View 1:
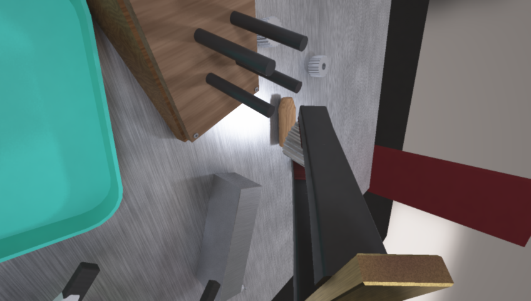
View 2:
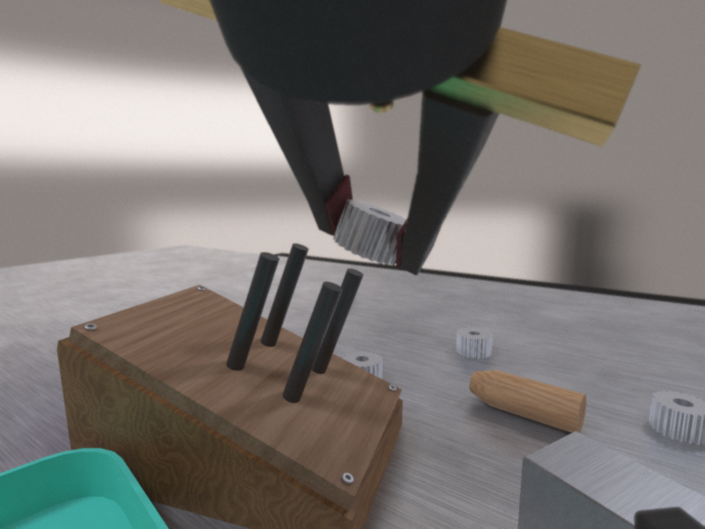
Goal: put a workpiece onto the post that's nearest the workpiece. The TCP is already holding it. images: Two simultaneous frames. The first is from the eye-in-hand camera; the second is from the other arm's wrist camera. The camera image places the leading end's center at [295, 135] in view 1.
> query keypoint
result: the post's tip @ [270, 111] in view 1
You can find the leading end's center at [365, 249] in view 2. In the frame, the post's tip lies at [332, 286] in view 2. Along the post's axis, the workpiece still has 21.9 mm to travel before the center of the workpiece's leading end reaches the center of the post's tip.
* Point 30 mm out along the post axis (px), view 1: [307, 132]
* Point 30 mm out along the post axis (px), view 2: [355, 224]
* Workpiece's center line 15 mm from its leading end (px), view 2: [378, 217]
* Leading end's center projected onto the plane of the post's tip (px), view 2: [348, 294]
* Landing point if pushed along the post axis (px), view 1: [270, 120]
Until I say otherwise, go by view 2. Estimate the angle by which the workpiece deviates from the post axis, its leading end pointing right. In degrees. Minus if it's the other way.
0
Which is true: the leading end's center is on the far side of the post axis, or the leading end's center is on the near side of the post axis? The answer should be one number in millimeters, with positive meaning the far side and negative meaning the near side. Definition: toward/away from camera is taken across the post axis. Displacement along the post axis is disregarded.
-2.5
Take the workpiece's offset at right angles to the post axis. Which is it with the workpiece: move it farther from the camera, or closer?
Move it farther from the camera, 2.5 mm.
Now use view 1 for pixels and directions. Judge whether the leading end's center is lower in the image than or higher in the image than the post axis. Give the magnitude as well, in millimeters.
Lower, 5.6 mm
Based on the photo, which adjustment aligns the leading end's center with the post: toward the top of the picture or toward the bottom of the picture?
Up
